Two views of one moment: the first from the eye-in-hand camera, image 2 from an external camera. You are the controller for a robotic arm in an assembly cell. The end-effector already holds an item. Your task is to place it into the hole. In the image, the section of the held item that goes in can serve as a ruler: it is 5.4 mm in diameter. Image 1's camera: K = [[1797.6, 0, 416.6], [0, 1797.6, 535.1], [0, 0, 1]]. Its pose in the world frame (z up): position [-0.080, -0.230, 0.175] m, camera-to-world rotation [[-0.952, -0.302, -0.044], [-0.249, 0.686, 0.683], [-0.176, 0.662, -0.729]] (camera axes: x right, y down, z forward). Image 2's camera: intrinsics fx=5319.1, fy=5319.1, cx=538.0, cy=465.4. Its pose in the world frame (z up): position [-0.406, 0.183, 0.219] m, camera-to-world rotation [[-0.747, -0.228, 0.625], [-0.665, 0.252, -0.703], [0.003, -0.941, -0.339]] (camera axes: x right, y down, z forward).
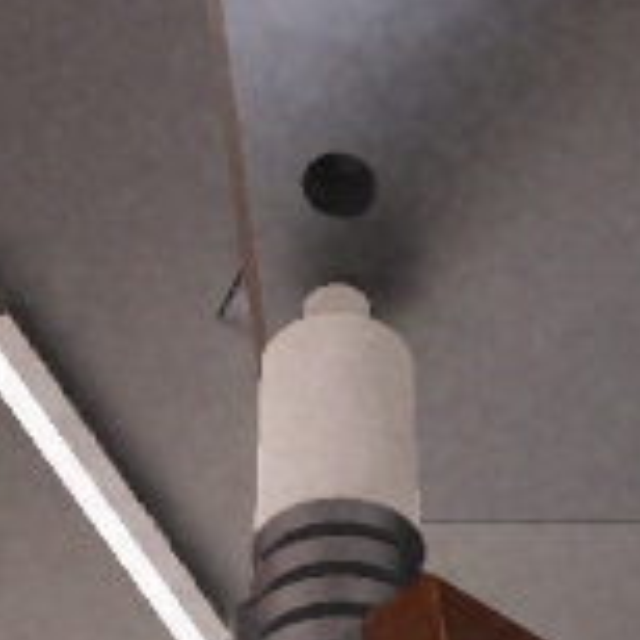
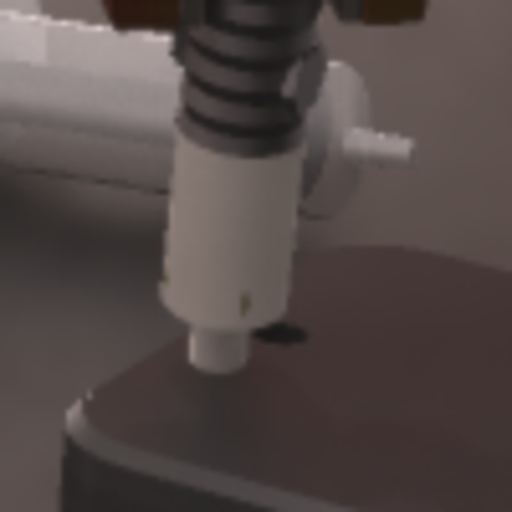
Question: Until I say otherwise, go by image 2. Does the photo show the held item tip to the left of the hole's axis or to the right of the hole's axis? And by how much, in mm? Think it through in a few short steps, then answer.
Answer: Tip at (217, 358), hole at (279, 333)
Gap along the axis ≈ 0.5 mm
Pushed straight in, it lands at (217, 364)
Its miss has a component of 58.6 px to the left
Scale that way ≈ 10.75 px/mm
Offset = 58.6 / 10.75 = 5.5 mm
Answer: left, 5.5 mm
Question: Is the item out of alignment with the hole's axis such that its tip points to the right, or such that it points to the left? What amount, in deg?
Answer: left, 1°
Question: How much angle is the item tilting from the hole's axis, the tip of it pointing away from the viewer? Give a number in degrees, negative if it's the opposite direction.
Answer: 10
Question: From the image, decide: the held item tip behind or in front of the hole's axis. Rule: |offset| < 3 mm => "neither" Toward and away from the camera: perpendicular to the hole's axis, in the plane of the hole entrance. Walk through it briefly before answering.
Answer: Image 2: tip at (217, 358), hole at (279, 333)
Image 1: tip at (337, 308), hole at (339, 185)
Let g be the gap along the axis, d the offset away from image 2's camera, and s the offset to the right in image 2
s ≈ -5.5 mm
In image 2 it looks -2.9 mm out along the axis: 0.93 g + 0.36 d = -2.9
In image 1 it looks 9.4 mm out along the axis: 0.52 g - 0.67 d - 0.53 s = 9.4
Solving: g = 0.5 mm, d = -9.3 mm
Answer: in front
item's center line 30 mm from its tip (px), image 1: (338, 614)
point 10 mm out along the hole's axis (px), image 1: (326, 259)
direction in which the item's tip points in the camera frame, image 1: [-0.03, -0.77, 0.64]
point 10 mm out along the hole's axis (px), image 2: (288, 233)
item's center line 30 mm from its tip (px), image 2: (247, 73)
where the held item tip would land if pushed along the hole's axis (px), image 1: (337, 305)
